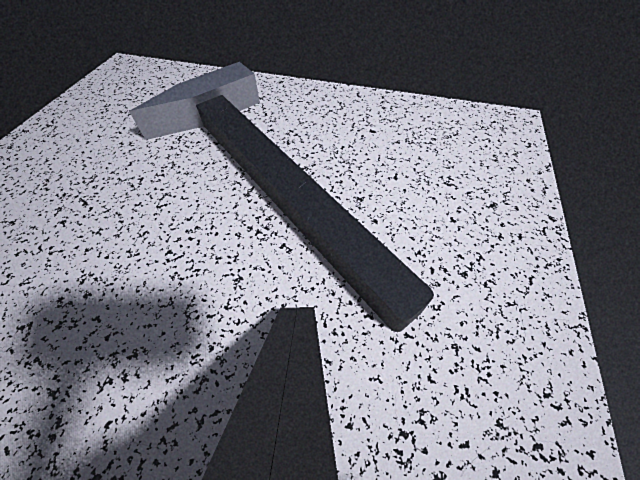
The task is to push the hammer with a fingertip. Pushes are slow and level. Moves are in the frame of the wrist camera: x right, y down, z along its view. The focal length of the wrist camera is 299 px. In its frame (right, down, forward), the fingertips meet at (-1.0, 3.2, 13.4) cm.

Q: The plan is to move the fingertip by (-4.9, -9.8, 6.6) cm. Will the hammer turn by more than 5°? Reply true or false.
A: true

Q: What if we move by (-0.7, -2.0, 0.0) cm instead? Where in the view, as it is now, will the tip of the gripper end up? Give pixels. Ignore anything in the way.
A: (282, 266)

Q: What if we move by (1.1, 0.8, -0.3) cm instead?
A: (321, 331)
